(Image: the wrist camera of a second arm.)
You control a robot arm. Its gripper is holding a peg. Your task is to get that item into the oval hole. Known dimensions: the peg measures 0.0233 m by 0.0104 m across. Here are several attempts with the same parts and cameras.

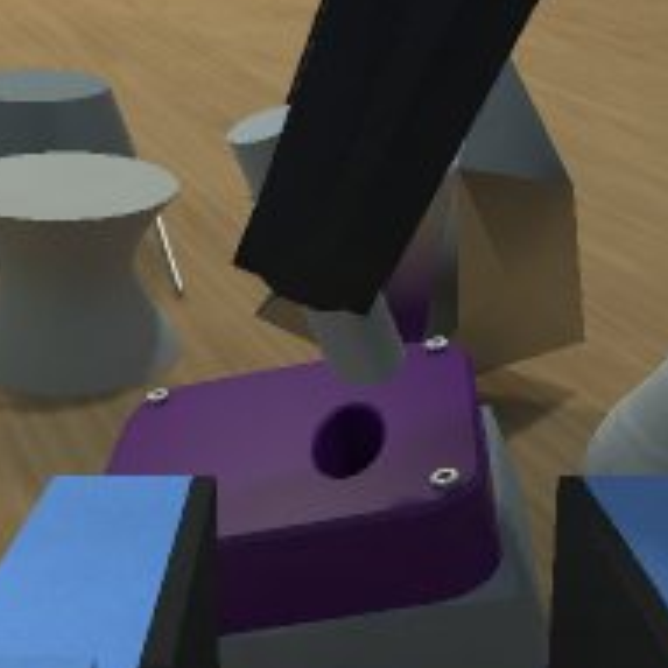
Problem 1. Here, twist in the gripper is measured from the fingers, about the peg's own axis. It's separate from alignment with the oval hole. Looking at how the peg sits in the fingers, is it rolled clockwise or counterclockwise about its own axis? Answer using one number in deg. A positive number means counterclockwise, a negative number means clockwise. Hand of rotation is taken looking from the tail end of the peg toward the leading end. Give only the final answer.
17

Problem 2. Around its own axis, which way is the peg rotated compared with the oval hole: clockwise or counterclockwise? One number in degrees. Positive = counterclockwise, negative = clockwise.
17

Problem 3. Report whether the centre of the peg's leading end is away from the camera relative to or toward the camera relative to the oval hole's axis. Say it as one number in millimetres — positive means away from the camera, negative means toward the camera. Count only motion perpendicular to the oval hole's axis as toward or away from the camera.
-14

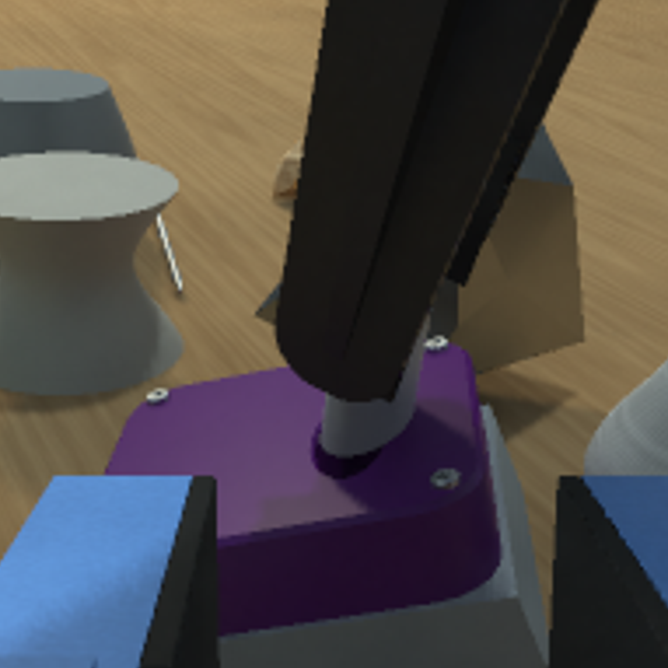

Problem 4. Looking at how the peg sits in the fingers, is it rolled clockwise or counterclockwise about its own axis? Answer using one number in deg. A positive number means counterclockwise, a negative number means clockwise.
-4

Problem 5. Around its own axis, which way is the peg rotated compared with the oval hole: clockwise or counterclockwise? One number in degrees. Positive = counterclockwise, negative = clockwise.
-27

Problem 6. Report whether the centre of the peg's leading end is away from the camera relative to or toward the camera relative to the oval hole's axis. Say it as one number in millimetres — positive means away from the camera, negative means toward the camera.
-1

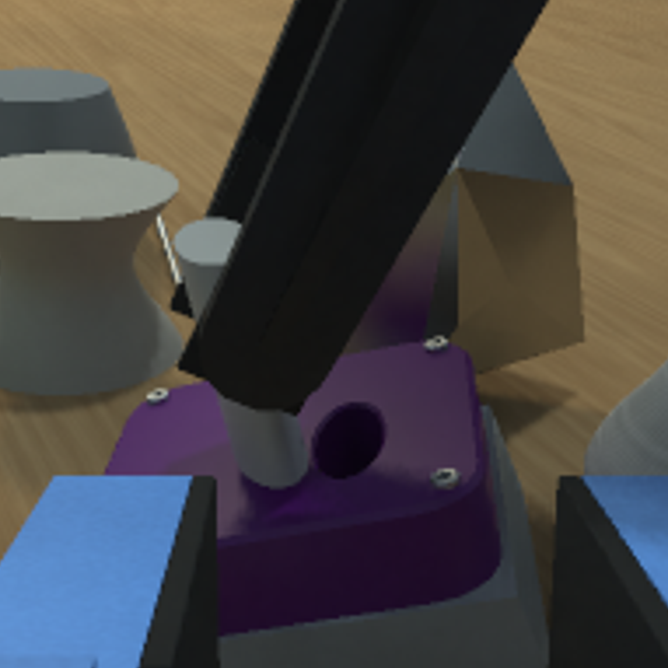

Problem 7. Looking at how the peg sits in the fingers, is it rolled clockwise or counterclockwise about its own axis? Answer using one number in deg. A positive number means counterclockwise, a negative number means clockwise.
8

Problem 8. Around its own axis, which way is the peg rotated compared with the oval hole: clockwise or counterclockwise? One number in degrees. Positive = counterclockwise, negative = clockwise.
20

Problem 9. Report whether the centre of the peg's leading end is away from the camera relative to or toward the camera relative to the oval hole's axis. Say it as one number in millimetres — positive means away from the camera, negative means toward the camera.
-3

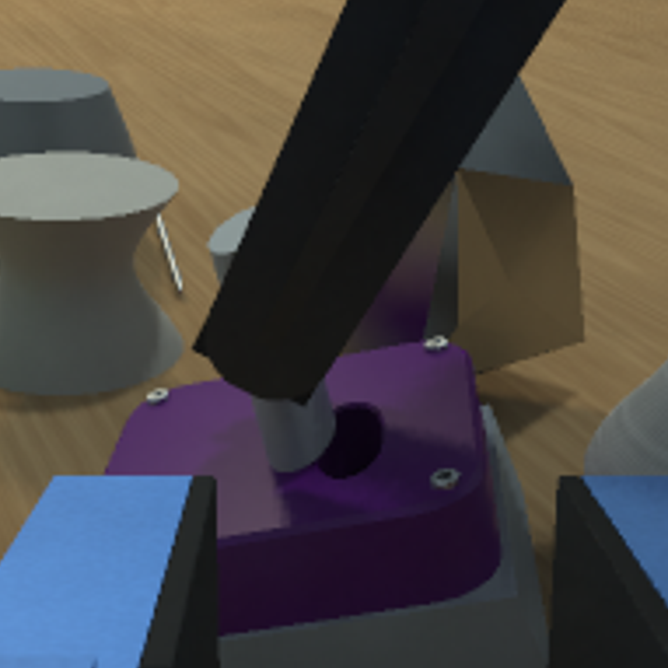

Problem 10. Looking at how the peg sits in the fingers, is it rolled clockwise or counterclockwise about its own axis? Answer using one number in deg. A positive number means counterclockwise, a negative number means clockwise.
0

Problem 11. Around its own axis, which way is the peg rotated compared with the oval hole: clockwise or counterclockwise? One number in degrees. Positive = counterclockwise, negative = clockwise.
-4

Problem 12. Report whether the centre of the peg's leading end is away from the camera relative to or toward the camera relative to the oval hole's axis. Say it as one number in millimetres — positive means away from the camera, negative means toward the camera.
3

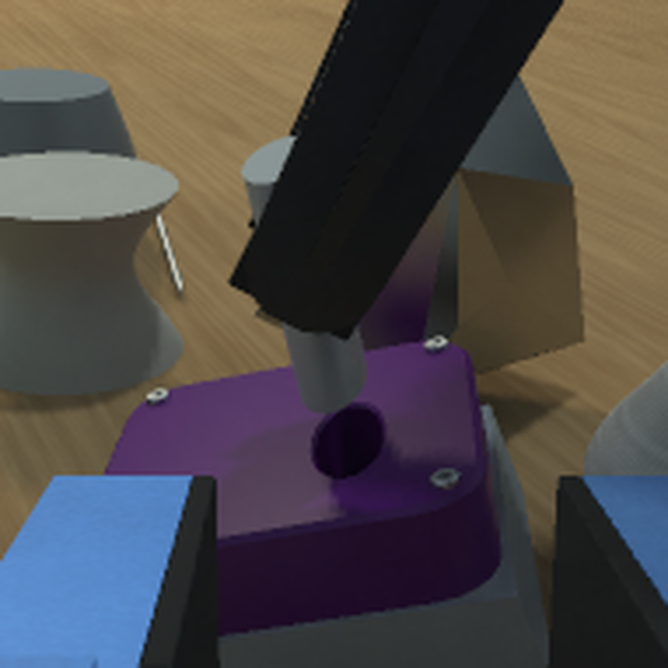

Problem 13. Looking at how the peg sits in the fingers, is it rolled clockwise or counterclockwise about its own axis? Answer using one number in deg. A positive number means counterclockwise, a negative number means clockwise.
0

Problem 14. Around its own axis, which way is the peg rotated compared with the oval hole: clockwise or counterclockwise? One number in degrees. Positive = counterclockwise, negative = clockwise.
0

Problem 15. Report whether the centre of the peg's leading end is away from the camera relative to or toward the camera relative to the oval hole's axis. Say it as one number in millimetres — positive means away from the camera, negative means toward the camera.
0

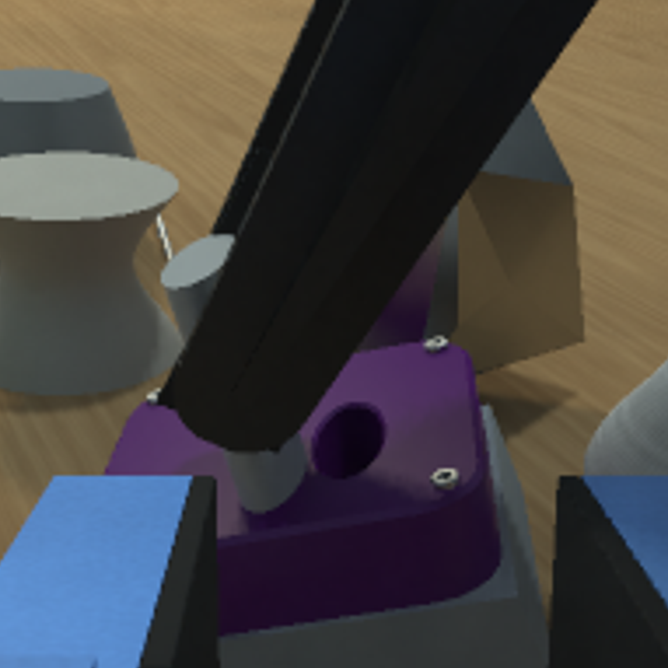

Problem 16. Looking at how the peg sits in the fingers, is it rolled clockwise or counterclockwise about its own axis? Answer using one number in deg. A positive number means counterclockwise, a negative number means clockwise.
1

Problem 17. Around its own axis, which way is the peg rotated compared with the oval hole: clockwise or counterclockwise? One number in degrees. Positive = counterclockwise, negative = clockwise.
0

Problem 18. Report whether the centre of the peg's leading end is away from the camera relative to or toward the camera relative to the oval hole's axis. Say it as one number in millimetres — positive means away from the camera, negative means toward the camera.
-6

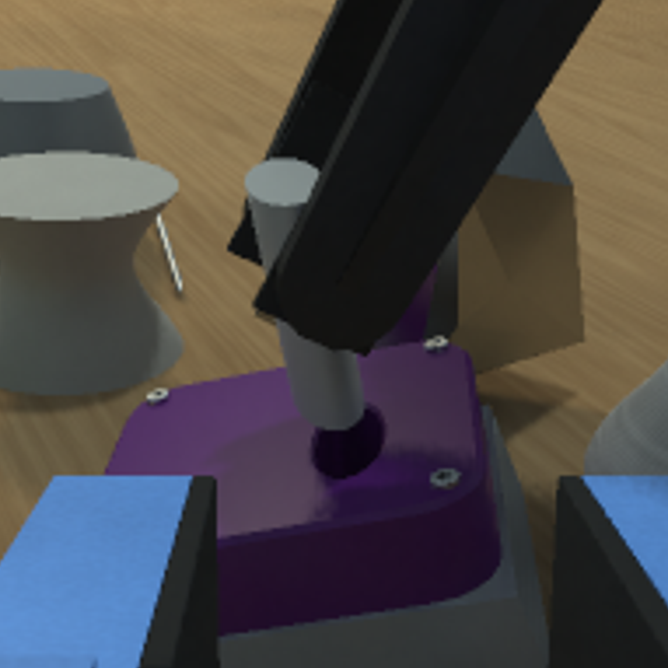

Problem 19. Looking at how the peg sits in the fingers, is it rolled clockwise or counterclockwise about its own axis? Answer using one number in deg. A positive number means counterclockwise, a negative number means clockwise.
0

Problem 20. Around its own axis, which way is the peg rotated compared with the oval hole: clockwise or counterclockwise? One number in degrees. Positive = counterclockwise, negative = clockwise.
15

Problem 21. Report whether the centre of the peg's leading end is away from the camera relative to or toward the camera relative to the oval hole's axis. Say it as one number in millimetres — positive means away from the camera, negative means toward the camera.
1

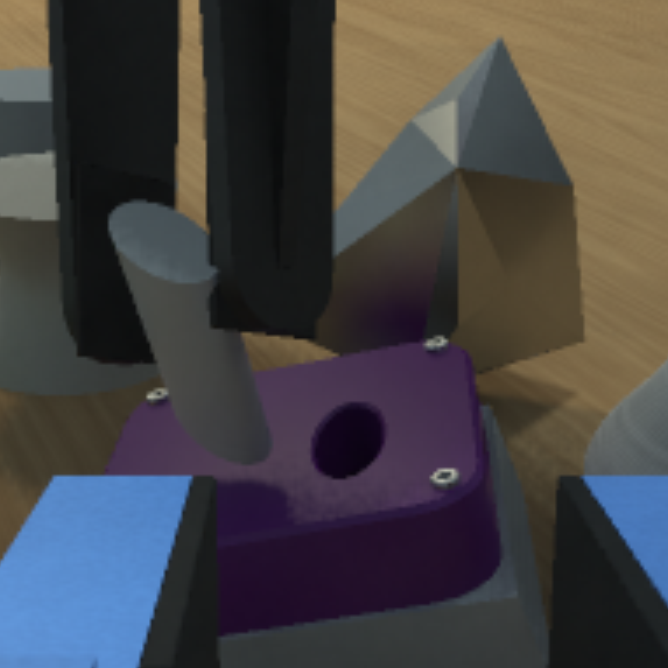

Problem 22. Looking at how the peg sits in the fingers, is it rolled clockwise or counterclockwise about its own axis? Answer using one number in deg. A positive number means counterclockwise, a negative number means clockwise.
-25

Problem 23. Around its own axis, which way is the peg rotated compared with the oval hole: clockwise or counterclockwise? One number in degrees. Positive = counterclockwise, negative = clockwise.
36
